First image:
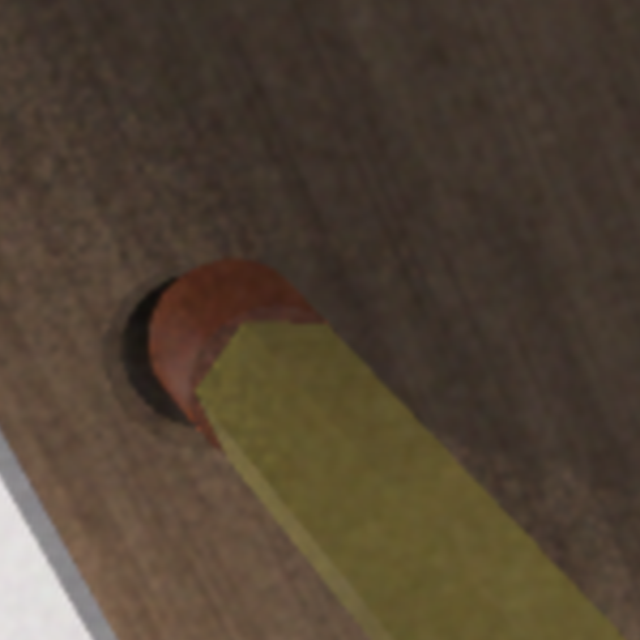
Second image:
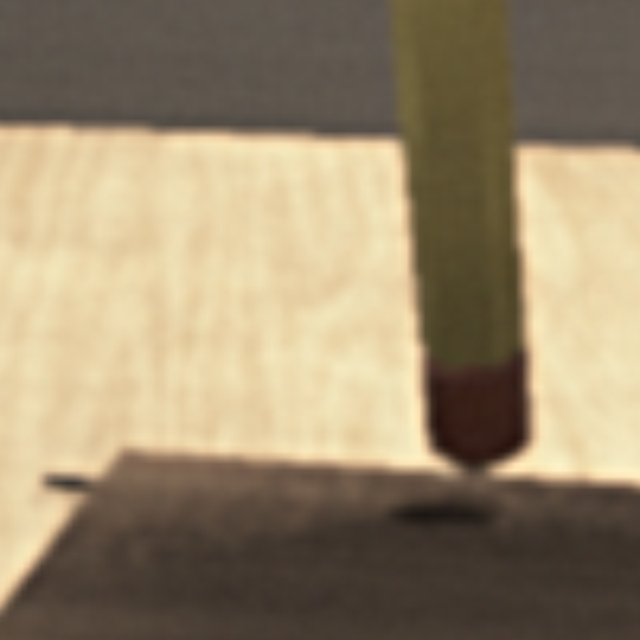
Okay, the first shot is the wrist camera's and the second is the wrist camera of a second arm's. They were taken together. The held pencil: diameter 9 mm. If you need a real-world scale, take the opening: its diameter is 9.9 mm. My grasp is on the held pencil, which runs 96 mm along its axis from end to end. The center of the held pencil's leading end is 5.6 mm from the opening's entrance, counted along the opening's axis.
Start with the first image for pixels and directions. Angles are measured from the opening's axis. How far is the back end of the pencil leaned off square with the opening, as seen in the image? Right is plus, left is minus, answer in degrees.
15°

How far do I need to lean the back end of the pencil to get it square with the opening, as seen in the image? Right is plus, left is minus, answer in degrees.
-15°

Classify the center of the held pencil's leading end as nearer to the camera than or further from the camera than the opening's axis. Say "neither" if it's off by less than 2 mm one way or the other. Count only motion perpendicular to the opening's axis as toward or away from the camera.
Nearer

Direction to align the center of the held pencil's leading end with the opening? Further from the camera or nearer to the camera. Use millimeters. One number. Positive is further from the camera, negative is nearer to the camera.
+4.0
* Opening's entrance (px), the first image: [209, 358]
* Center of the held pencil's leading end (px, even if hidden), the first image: [223, 330]
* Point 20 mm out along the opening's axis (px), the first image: [218, 506]
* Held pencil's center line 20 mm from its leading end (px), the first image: [343, 468]
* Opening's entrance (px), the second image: [439, 507]
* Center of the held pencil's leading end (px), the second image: [480, 449]
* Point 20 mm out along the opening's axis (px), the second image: [449, 267]
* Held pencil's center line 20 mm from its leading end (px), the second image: [464, 224]
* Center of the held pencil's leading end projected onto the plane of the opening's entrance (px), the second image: [477, 516]
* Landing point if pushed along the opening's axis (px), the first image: [220, 293]
